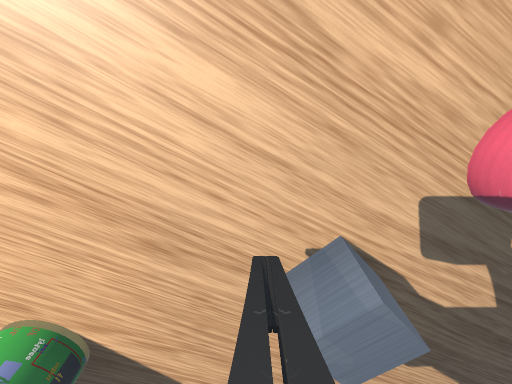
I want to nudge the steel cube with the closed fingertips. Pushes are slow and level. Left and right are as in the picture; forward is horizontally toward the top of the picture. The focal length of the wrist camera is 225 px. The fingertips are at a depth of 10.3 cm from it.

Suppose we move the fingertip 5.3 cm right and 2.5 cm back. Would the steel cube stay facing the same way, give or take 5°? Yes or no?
No

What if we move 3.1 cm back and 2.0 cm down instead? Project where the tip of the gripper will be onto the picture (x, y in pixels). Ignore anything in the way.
(261, 276)

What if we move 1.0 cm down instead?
(263, 244)

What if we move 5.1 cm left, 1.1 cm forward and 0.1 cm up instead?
(146, 242)

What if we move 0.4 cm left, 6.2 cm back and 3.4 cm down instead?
(254, 293)

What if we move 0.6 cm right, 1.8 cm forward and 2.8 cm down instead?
(272, 196)
